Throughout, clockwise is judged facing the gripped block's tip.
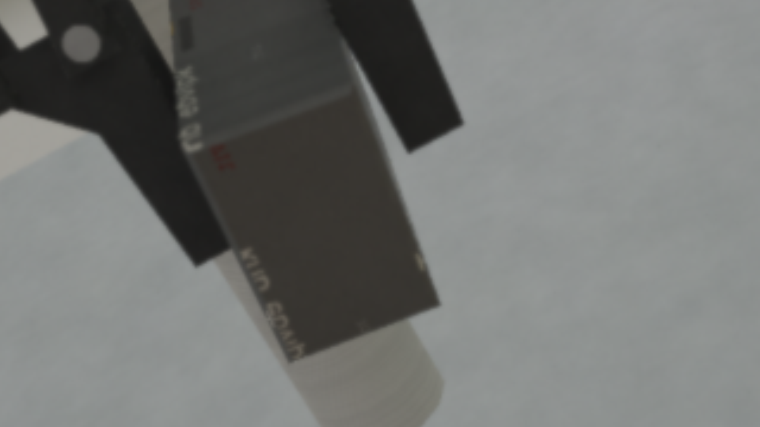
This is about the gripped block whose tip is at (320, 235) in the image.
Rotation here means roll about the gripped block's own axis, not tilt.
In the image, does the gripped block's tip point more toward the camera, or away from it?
Toward

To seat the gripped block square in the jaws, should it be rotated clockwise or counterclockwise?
Counterclockwise

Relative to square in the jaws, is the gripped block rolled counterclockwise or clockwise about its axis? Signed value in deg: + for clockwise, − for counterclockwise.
9
